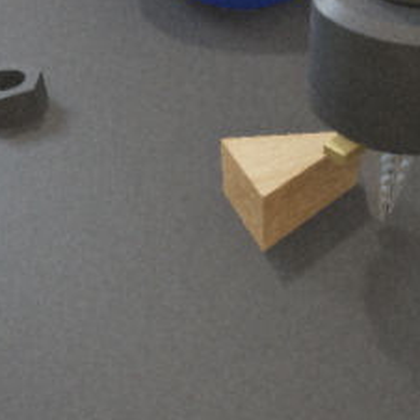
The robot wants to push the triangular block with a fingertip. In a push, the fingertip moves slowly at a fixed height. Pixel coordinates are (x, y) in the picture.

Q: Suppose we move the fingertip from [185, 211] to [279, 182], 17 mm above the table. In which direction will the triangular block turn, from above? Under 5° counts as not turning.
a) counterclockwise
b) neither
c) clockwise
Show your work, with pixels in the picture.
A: In the picture, it goes mostly right.
The center of mass is at [283, 181].
The push's line passes through the center of mass.
Pushing right, through the center of mass, slides it with almost no turn.
Answer: b
